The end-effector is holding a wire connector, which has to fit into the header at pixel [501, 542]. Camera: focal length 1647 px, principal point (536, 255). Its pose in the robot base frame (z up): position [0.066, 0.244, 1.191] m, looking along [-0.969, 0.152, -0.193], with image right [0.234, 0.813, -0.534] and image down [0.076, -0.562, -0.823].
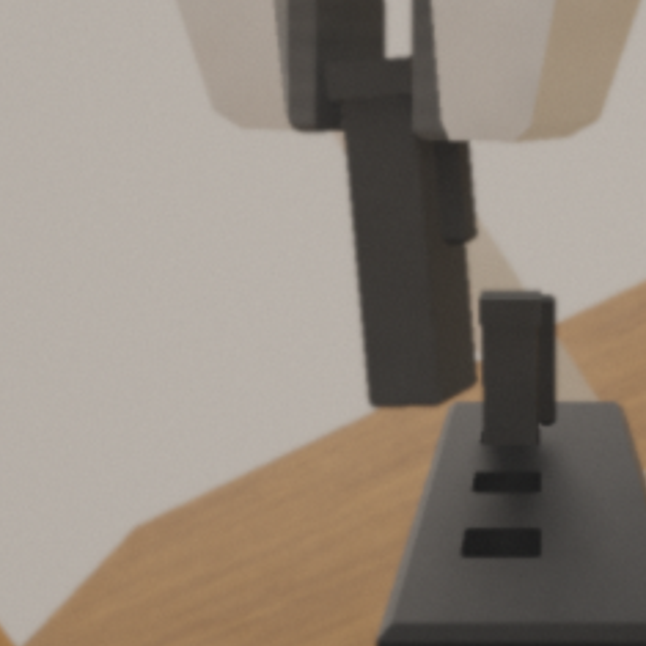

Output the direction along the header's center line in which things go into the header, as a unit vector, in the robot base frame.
[0.00, -0.55, -0.84]

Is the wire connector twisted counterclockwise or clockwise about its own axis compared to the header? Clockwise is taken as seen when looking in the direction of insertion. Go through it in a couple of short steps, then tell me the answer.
Across its tip, its midline runs from (388, 398) to (462, 395)
Matched to the header, that would run from (386, 400) to (463, 394)
So it's rolled about 16° clockwise
Final answer: Clockwise

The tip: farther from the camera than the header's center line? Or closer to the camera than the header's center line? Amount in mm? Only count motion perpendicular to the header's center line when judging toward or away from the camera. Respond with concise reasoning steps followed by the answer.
Tip at (425, 397), header at (501, 542)
Gap along the axis ≈ 9.7 mm
Pushed straight in, it lands at (425, 562)
Its miss has a component of 19.5 px closer to the camera
Scale that way ≈ 4.33 px/mm
Offset = 19.5 / 4.33 = 4.5 mm
Final answer: 4.5 mm closer

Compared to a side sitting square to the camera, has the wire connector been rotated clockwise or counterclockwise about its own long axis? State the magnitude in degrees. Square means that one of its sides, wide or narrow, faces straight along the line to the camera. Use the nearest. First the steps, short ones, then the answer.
Across its tip, its midline runs from (388, 398) to (462, 395)
Square to the camera, that would run from (385, 401) to (464, 393)
So it's rolled about 20° clockwise
Final answer: 20 degrees clockwise

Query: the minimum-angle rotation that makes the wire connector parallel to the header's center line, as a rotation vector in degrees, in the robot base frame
[-5, 1, -1]

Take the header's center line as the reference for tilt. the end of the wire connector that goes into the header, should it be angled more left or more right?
left

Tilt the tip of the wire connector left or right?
Left
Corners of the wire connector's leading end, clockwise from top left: (366, 409), (409, 388), (480, 385), (442, 407)
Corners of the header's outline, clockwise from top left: (464, 527), (541, 527), (542, 558), (459, 558)
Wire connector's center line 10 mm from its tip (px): (409, 224)
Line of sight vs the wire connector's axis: 81 degrees
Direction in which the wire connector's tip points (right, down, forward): [0.08, 0.99, 0.08]
